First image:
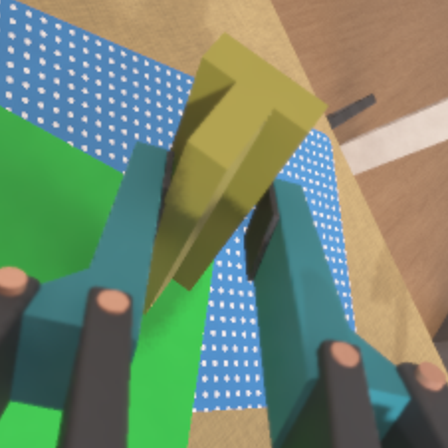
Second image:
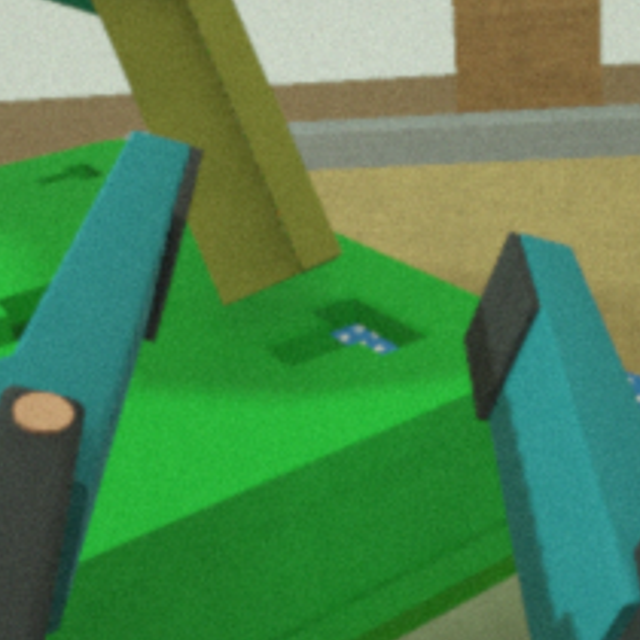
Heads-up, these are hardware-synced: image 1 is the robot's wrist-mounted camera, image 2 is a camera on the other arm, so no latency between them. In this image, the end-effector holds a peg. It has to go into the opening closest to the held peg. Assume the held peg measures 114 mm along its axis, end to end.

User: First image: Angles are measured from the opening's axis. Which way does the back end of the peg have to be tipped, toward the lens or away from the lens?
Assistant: Away from the lens
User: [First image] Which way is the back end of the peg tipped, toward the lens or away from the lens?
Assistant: Toward the lens
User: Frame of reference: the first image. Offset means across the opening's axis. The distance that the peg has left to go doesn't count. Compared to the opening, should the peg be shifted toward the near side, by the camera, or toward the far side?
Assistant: Toward the far side, 6.4 mm.
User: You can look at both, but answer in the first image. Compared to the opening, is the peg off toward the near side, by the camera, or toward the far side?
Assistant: Toward the near side, 6.4 mm.
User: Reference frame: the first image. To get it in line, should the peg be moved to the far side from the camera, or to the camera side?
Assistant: To the far side from the camera, 6.4 mm.
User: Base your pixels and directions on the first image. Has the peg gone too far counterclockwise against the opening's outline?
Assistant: No
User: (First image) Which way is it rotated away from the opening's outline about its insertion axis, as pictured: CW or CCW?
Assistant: CW
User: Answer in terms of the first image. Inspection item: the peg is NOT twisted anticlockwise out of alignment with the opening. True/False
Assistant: True
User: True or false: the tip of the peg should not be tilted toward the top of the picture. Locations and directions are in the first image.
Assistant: False
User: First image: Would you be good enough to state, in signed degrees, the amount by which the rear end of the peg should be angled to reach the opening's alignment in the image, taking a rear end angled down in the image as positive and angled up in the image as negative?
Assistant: +13°
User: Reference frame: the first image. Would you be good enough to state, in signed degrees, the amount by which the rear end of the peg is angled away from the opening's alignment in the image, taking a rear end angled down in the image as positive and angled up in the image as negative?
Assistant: -13°
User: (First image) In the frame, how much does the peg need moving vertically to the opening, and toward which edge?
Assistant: 8.9 mm, toward the top edge
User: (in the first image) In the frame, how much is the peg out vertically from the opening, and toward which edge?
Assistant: 8.9 mm, toward the bottom edge
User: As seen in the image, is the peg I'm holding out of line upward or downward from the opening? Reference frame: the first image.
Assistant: downward
